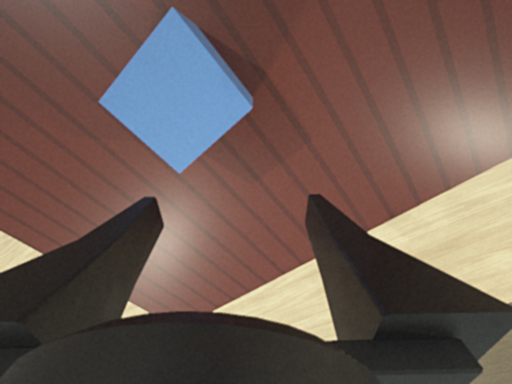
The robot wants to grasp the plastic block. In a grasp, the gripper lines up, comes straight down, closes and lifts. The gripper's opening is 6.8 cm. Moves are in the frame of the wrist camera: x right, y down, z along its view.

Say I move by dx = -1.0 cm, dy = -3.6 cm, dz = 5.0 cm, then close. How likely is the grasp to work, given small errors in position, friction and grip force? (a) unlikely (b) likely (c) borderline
a

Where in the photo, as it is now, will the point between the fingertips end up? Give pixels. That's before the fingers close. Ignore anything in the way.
(226, 152)

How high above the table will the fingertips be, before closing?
3.0 cm
